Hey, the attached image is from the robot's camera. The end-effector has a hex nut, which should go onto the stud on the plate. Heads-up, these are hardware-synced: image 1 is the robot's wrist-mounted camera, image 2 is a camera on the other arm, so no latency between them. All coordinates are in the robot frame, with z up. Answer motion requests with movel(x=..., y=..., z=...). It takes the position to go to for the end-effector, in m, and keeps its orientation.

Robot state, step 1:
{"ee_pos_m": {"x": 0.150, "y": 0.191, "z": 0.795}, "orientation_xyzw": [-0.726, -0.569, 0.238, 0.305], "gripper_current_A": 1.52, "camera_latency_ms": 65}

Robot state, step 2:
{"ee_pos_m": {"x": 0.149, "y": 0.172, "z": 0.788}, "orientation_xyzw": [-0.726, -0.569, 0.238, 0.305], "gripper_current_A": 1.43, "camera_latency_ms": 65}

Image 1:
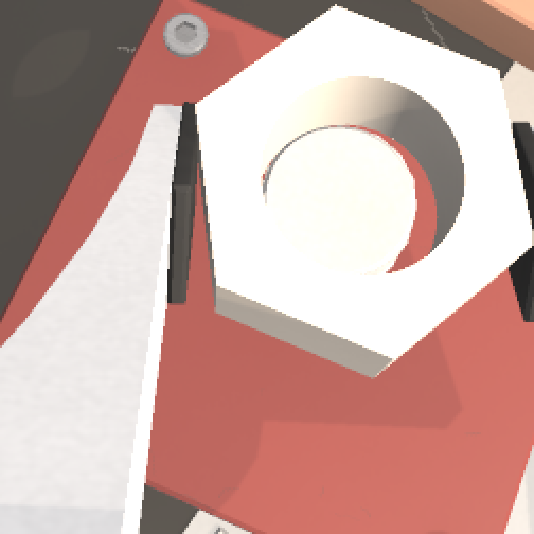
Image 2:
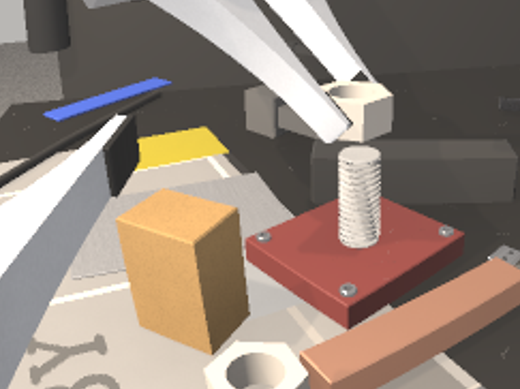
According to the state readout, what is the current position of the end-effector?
{"x": 0.149, "y": 0.172, "z": 0.788}
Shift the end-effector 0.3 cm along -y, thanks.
movel(x=0.149, y=0.169, z=0.788)
